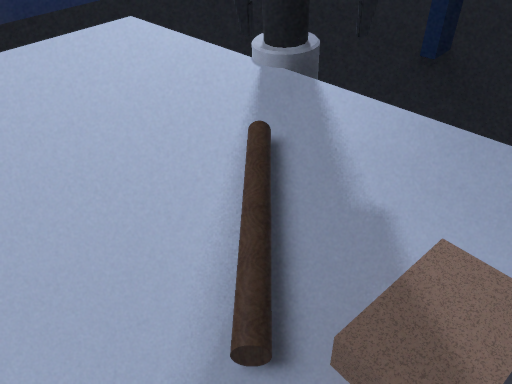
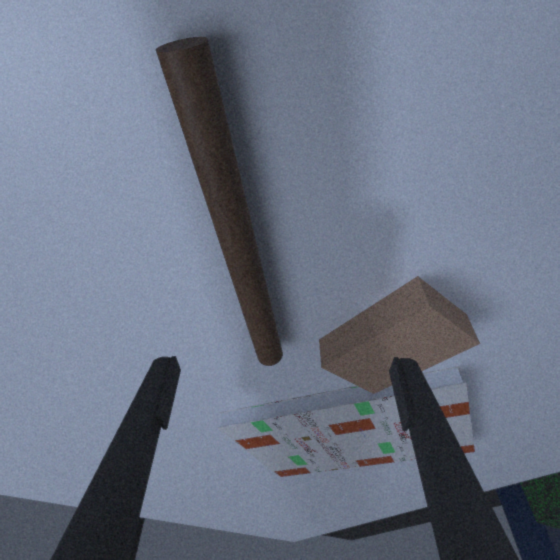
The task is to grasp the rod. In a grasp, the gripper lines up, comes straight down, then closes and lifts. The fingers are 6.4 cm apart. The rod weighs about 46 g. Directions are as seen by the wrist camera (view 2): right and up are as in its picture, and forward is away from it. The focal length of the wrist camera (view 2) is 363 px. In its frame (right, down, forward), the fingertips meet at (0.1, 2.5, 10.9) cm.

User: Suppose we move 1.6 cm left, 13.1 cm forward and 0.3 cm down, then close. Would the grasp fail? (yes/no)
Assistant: yes
